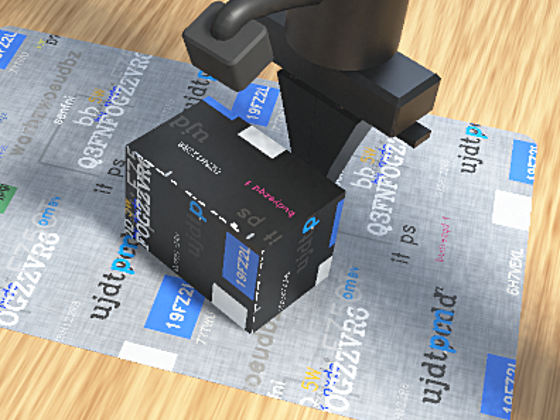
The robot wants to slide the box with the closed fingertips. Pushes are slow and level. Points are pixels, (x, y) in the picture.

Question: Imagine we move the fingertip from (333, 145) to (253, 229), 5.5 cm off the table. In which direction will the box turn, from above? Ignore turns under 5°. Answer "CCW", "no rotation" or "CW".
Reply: CW
